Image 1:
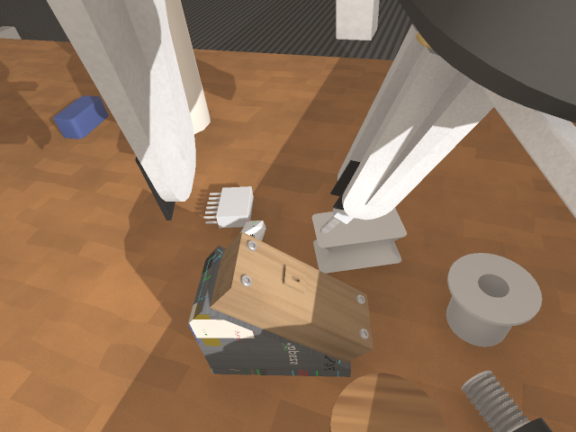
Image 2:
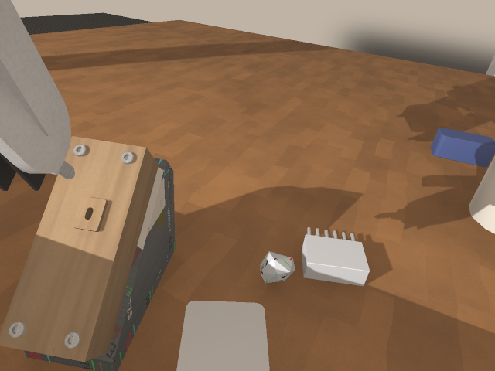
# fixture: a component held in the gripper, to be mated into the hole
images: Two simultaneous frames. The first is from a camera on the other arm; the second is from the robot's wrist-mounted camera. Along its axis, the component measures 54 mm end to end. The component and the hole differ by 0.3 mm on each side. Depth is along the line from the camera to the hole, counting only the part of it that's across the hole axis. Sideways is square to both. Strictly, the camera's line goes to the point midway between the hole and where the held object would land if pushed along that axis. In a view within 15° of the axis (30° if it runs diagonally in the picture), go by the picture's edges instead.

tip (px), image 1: [321, 233]
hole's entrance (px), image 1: [295, 278]
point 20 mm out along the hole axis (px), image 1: [325, 255]
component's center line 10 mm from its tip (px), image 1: [337, 218]
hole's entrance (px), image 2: [89, 213]
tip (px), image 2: [73, 175]
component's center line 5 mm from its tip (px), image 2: [65, 169]
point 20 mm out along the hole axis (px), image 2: [57, 197]
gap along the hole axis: 25.1 mm
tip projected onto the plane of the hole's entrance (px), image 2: [109, 199]
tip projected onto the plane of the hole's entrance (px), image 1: [285, 263]

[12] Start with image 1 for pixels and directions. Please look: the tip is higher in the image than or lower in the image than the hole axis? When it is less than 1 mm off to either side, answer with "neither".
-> higher

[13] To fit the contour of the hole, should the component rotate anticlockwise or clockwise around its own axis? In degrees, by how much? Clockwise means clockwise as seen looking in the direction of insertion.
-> anticlockwise, 1°

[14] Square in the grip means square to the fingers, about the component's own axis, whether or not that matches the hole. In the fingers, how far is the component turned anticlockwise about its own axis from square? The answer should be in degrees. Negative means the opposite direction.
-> -11
